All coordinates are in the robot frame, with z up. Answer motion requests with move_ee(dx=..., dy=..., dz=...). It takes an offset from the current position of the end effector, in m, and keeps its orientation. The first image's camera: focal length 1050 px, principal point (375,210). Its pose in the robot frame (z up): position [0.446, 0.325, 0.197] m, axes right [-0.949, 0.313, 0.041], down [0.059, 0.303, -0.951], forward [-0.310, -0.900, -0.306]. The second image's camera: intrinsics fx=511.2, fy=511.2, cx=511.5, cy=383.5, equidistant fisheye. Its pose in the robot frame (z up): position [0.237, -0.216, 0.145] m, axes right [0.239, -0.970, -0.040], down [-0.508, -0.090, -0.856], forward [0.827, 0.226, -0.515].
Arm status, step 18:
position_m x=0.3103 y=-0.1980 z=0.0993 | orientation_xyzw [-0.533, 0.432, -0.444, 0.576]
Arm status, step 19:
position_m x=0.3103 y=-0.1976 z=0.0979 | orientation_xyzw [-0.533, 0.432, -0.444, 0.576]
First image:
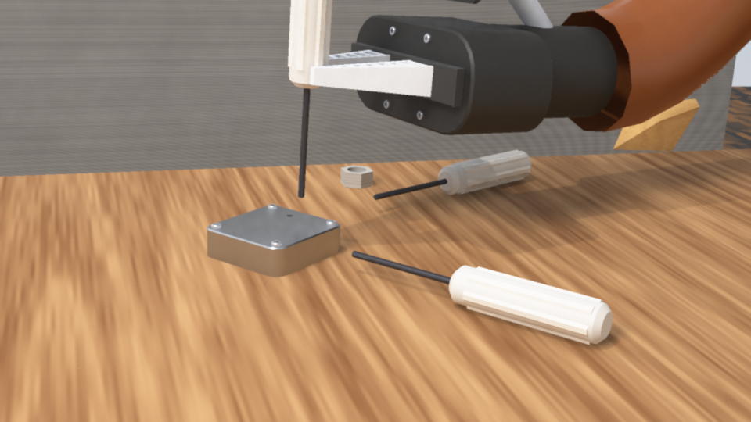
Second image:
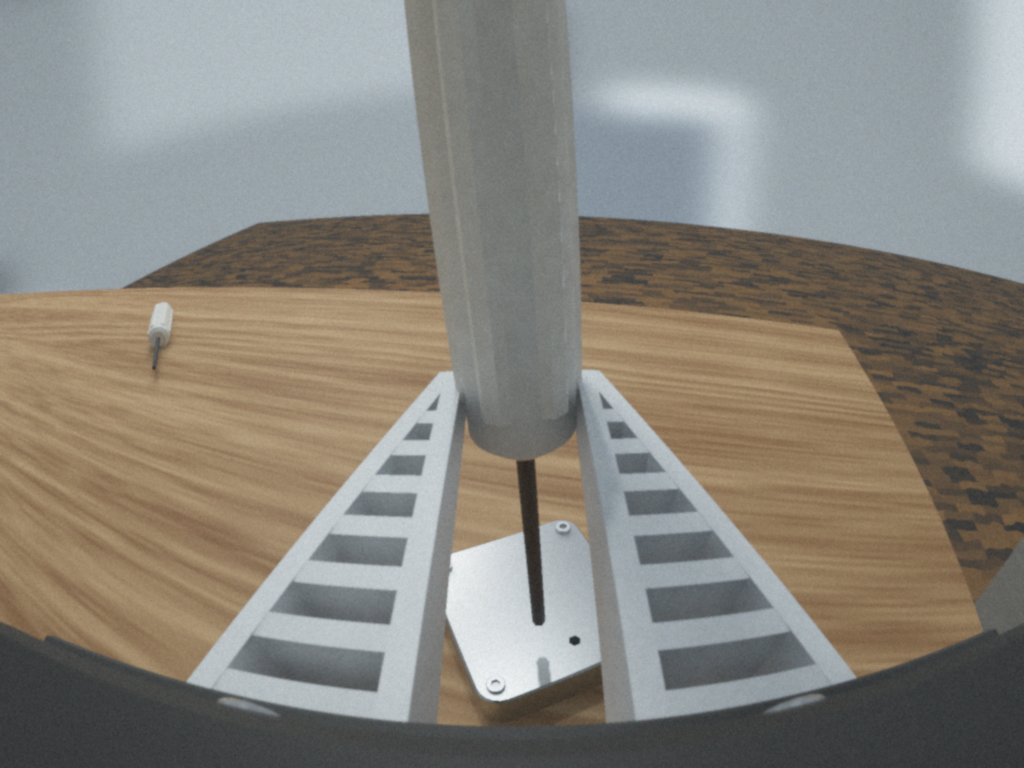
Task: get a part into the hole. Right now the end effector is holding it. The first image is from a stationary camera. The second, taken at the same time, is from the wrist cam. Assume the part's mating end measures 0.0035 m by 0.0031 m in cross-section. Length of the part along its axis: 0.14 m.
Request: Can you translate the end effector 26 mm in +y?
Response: move_ee(dx=0.0000, dy=0.0260, dz=0.0000)
